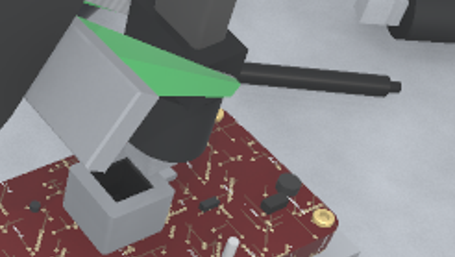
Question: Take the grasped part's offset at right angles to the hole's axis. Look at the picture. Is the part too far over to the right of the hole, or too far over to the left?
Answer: right
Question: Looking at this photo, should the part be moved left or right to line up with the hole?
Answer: It should be moved left.
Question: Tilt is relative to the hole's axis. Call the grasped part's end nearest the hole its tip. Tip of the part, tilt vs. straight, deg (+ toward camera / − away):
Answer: -5°
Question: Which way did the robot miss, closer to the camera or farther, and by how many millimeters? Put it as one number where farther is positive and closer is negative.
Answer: +10.8 mm
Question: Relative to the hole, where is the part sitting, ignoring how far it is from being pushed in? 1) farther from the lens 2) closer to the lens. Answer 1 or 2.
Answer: 1
